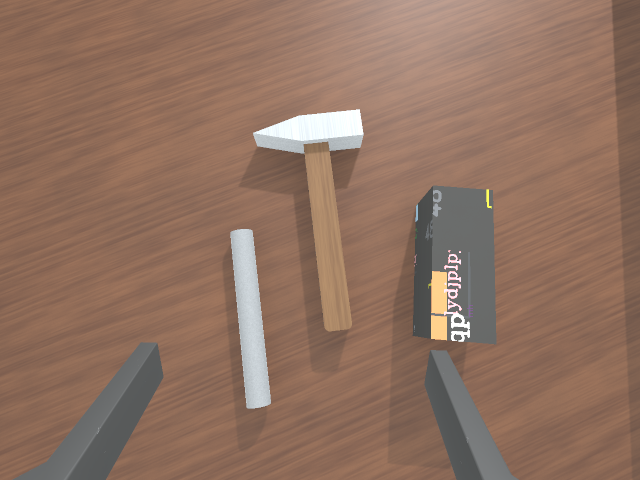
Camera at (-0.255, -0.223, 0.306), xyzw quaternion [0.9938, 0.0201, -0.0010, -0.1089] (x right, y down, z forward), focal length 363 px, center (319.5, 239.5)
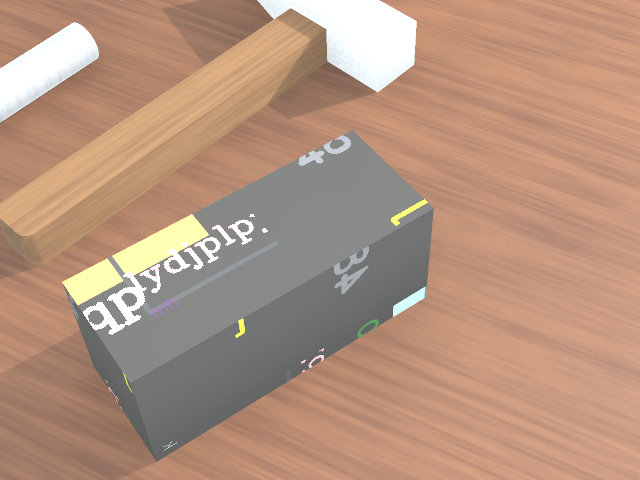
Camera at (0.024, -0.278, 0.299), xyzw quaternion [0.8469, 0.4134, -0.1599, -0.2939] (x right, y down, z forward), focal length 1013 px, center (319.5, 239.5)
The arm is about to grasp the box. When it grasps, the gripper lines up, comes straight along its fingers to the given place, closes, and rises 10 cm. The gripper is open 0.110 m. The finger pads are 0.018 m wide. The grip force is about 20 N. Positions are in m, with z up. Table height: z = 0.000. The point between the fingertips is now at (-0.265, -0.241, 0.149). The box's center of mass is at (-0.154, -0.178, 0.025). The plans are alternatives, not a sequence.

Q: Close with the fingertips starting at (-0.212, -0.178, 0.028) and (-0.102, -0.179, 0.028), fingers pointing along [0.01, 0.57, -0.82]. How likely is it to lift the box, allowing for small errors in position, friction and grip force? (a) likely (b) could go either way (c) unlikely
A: a

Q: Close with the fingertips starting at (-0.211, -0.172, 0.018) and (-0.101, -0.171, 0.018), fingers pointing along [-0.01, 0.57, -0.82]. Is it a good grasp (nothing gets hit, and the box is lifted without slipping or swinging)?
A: Yes

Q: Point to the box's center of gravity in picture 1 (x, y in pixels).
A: (451, 266)

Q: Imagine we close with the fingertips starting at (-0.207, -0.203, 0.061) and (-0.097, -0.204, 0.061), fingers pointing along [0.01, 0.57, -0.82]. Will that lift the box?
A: No.

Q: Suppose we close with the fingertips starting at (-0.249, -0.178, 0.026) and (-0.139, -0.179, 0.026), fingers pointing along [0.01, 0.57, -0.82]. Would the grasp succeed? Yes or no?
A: No

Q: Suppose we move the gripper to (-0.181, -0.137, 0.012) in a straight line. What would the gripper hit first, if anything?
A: The box
